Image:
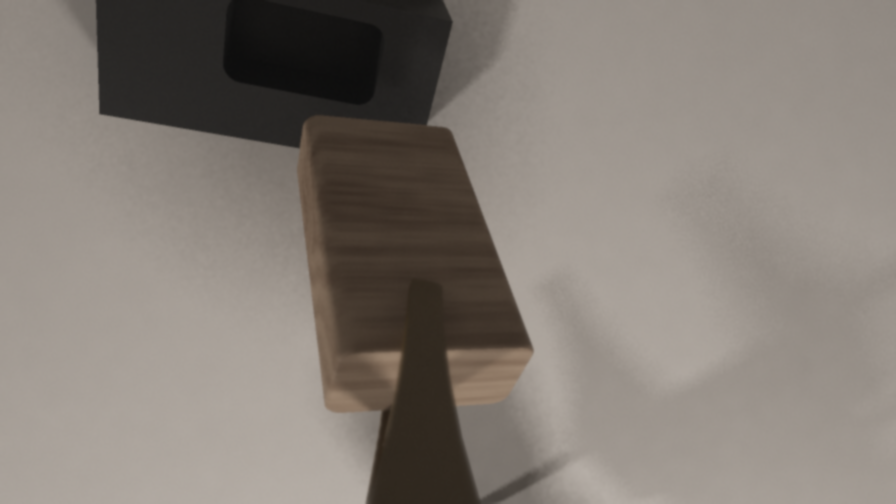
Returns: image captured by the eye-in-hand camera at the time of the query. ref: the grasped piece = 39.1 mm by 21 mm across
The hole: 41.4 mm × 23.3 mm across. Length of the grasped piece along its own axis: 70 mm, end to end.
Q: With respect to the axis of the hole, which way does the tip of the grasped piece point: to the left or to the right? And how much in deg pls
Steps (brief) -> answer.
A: Tip at (375, 152)
30 mm back along its center line: (395, 233)
If it were straight, that would be at (380, 211)
The difference has a component of 16.8 px to the right
At about 4.37 px/mm, that's 16.8 / 4.37 = 3.8 mm
Its back end leans asin(3.8 / 30) = 7° that way, so its tip points to the left
Answer: Left, 7°

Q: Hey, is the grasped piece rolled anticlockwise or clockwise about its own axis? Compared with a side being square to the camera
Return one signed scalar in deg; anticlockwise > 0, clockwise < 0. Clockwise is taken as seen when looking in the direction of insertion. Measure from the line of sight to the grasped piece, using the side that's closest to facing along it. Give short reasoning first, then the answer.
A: Across its tip, its midline runs from (301, 147) to (443, 158)
Square to the camera, that would run from (304, 169) to (445, 136)
So it's rolled about 22° clockwise
Answer: -22

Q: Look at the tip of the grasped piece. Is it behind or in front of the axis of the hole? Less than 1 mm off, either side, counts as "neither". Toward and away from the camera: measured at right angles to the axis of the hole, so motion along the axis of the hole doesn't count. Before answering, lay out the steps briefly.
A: Tip at (375, 152), hole at (304, 53)
Gap along the axis ≈ 22.9 mm
Pushed straight in, it lands at (372, 117)
Its miss has a component of 59.8 px away from the viewer
Scale that way ≈ 3.43 px/mm
Offset = 59.8 / 3.43 = 17.4 mm
Answer: Behind

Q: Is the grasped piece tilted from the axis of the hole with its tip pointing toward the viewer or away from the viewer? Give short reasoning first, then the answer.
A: Tip at (375, 152)
30 mm back along its center line: (395, 233)
If it were straight, that would be at (380, 211)
The difference has a component of 23.4 px away from the viewer
At about 3.71 px/mm, that's 23.4 / 3.71 = 6.3 mm
Its back end leans asin(6.3 / 30) = 12° that way, so its tip points toward the viewer
Answer: Toward
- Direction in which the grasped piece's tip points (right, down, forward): [-0.22, -0.72, 0.65]
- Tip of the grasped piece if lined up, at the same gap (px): (299, 84)
